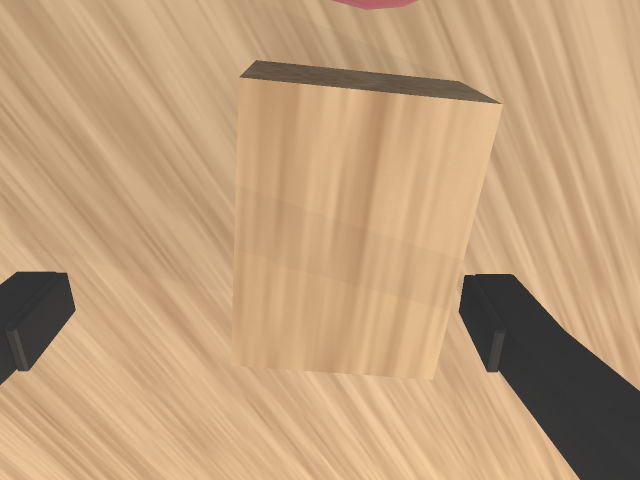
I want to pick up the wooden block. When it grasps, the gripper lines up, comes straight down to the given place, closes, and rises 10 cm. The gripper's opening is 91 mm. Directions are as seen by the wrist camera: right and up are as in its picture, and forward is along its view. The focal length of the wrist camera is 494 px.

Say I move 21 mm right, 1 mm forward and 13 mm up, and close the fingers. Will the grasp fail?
No

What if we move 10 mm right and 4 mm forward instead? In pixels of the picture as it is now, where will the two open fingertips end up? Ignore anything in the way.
(123, 289) and (499, 291)

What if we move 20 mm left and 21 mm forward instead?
(39, 283) and (369, 285)

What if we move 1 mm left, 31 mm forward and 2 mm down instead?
(121, 287) and (427, 289)
